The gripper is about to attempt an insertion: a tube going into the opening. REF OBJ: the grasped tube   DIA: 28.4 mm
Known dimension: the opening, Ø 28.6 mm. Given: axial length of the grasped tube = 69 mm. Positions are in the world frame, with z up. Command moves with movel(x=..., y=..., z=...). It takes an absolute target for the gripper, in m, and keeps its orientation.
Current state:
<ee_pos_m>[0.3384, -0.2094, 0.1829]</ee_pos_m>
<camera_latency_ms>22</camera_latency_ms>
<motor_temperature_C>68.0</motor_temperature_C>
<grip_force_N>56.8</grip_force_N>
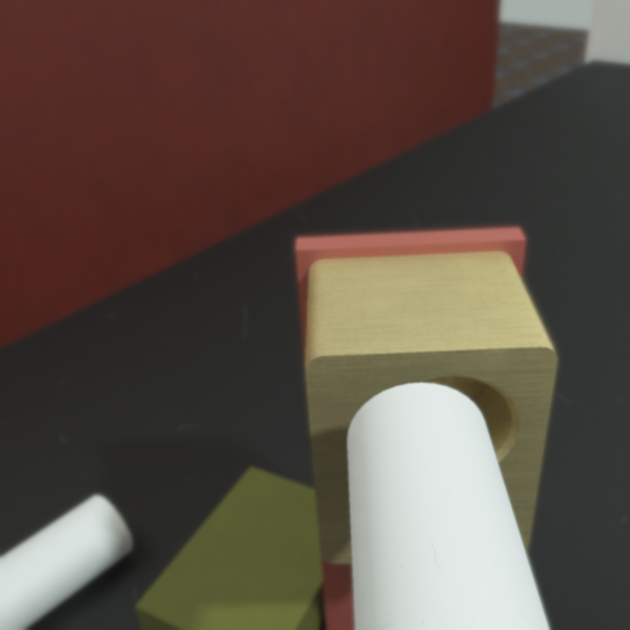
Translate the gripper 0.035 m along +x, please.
movel(x=0.3734, y=-0.2094, z=0.1829)
